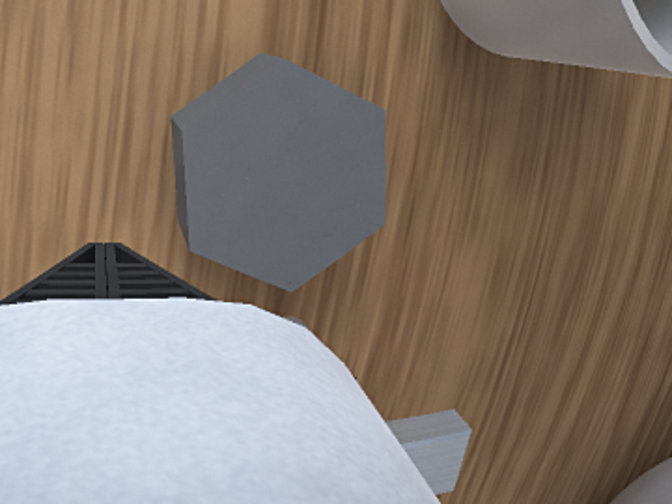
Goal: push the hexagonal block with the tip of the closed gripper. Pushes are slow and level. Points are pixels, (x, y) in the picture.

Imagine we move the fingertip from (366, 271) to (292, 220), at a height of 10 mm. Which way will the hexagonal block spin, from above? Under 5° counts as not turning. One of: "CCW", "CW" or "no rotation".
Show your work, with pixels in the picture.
In the picture, it goes mostly left.
The center of mass is at (277, 170). Projected to the push's height, it's at (274, 167).
The push's line passes below the center of mass.
Pushing left, below the center of mass, turns it clockwise.
Answer: CW
